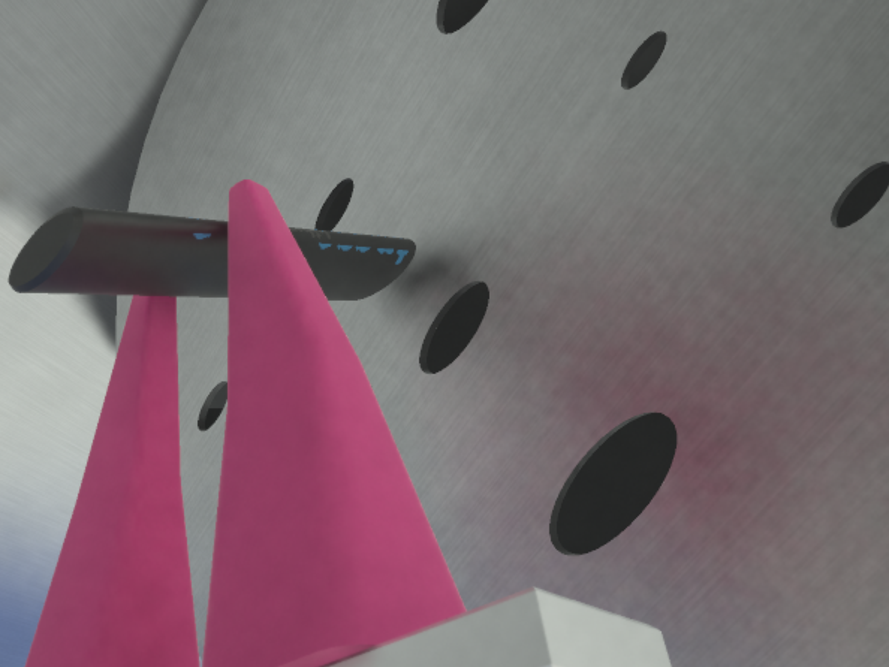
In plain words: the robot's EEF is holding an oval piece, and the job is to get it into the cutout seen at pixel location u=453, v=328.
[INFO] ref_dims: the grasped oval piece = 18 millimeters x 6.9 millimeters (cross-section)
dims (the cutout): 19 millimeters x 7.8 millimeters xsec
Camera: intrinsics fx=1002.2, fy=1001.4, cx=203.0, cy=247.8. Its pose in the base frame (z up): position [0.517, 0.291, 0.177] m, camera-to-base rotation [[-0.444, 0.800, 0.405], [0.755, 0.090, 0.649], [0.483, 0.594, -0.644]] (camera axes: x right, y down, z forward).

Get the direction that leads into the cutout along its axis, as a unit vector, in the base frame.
[0.00, 1.00, 0.00]
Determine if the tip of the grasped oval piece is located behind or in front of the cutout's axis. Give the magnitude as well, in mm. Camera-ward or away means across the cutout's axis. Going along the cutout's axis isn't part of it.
12.6 mm behind
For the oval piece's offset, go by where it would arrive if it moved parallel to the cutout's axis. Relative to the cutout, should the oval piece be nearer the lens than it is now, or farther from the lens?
Nearer
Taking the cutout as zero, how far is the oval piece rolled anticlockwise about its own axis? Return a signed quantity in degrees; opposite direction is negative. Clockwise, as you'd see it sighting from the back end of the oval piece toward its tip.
-23
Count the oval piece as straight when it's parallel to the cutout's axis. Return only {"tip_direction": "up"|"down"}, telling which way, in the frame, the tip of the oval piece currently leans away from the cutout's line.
{"tip_direction": "up"}
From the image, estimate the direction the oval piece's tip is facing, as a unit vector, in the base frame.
[-0.01, 1.00, -0.05]
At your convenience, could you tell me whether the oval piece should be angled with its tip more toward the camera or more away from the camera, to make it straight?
Toward
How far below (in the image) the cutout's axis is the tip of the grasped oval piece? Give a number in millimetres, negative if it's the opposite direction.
-8.5
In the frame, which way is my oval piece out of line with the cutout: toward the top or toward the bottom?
top
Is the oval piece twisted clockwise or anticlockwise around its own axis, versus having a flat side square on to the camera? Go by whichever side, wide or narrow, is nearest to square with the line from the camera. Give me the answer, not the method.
Anticlockwise
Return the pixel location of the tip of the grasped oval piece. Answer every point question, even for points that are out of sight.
(379, 270)
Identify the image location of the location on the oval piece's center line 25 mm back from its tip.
(279, 264)
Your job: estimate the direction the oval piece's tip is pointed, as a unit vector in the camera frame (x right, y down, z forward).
[0.74, 0.05, 0.67]
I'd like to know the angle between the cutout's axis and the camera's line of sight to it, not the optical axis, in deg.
35
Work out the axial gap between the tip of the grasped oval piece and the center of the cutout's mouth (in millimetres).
4.6
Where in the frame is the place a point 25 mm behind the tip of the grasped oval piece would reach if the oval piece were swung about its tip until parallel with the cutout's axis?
(276, 258)
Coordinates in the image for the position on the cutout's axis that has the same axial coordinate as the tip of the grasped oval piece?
(436, 327)
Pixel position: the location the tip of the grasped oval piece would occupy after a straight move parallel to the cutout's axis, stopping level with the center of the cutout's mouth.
(396, 272)
